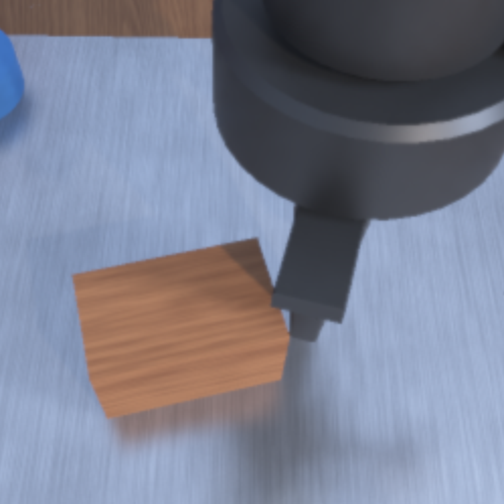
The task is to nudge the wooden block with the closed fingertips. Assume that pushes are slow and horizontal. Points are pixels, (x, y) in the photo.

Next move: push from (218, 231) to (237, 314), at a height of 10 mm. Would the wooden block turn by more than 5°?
Yes
